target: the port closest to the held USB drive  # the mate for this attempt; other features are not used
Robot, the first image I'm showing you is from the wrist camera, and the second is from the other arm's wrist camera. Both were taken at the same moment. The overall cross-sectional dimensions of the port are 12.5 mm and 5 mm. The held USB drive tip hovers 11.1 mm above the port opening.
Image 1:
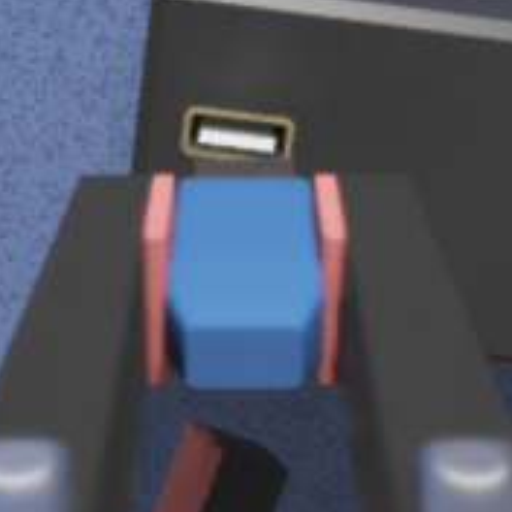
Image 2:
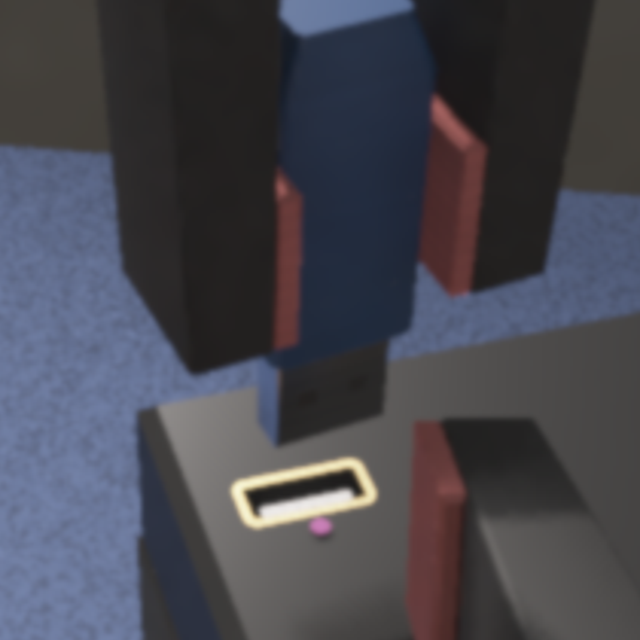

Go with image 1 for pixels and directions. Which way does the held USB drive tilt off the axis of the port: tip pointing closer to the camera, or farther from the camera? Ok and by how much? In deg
Closer, 1°
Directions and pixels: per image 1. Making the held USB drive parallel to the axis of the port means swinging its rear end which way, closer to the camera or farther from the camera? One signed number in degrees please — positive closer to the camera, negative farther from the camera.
1
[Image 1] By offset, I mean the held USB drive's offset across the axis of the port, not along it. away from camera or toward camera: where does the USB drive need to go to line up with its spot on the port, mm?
toward camera, 1.2 mm
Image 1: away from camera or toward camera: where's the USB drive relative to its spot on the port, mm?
away from camera, 1.2 mm
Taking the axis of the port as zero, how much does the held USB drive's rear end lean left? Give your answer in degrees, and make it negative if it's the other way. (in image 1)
0
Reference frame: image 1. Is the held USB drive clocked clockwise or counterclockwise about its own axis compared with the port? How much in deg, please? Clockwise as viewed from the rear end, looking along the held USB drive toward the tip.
Counterclockwise, 8°
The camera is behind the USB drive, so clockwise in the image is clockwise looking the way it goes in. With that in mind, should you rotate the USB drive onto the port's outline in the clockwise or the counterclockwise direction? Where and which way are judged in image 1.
Rotate it in the clockwise direction.
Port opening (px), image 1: (237, 136)
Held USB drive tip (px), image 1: (244, 174)
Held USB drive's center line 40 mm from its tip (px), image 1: (244, 323)
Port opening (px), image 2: (304, 492)
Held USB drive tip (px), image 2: (320, 418)
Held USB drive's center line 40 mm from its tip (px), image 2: (337, 75)
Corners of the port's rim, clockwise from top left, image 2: (239, 488), (353, 464), (369, 497), (253, 521)
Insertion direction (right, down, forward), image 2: [0.02, 0.74, 0.67]
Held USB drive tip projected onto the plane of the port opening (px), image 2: (317, 498)
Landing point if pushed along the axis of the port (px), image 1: (244, 145)
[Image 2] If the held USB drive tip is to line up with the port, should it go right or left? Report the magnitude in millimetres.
Left, 1.3 mm
